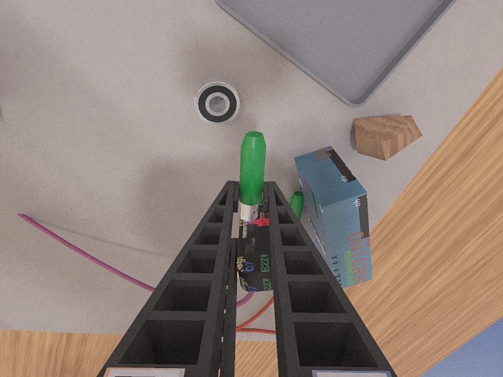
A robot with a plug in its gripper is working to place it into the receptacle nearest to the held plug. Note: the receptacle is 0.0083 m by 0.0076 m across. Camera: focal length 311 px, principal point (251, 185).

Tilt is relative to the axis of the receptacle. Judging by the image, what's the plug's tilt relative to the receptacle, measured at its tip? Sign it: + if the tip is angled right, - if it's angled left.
-10°
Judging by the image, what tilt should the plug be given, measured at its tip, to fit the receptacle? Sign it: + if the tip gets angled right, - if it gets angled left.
10°
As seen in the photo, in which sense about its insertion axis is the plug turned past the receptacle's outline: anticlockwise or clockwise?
clockwise
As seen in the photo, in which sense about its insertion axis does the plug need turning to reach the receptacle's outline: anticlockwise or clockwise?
anticlockwise
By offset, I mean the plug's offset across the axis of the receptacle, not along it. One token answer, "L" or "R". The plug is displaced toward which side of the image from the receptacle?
R
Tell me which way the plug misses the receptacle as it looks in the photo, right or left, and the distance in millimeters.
Right, 1 millimeter
